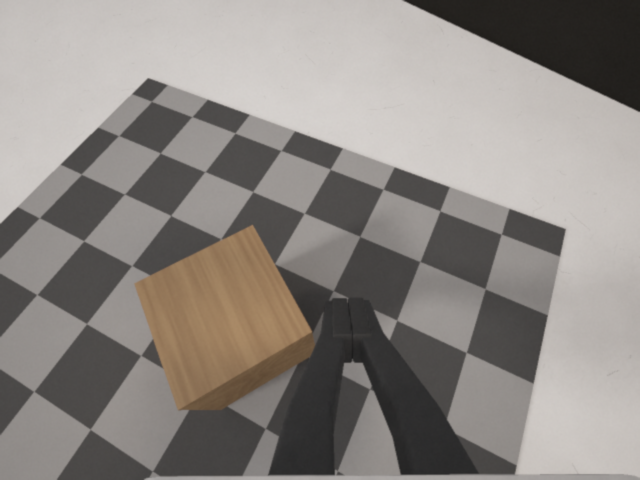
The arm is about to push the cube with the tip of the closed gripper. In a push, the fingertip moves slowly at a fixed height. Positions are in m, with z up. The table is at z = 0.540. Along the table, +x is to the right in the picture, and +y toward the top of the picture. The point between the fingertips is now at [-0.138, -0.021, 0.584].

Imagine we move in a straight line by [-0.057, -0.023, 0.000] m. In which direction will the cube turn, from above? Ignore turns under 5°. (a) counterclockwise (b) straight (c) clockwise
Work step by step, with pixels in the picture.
The push goes from [347, 309] to [229, 357].
In the picture, it goes mostly left.
The center of mass is at [236, 322]. Projected to the push's height, it's at [230, 316].
The push's line passes below the center of mass.
Pushing left, below the center of mass, turns it clockwise.
Answer: c
